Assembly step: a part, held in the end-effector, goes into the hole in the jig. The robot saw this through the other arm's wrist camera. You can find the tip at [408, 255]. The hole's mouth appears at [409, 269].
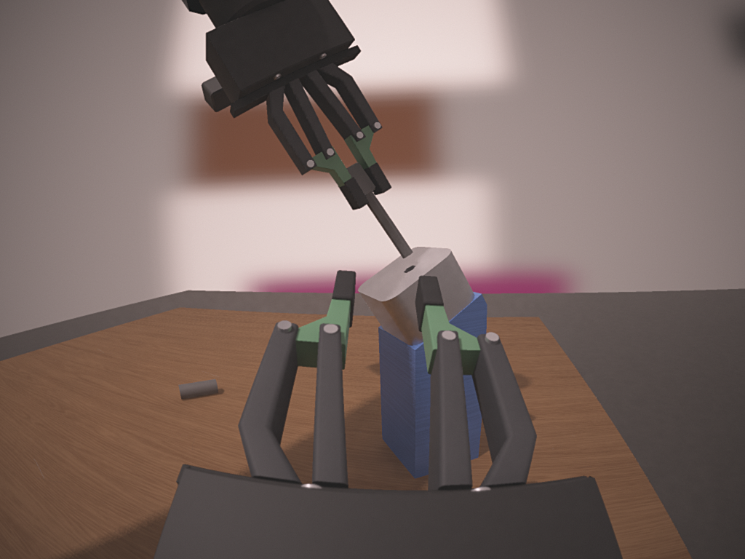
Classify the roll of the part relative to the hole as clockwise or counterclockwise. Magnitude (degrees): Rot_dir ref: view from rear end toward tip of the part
Hard to tell from this view: somewhere between 5° clockwise and 34° counterclockwise. I'd look again from closer, or from another side.
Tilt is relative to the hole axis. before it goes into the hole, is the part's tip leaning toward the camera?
yes
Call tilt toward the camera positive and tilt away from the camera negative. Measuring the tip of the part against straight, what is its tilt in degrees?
+10°
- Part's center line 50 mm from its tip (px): [366, 194]
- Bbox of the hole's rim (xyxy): [403, 265, 415, 272]
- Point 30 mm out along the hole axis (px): [387, 232]
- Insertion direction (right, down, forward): [0.51, 0.81, 0.28]
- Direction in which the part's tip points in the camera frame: [0.56, 0.82, 0.10]
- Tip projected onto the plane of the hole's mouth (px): [414, 265]
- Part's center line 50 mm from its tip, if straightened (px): [370, 192]
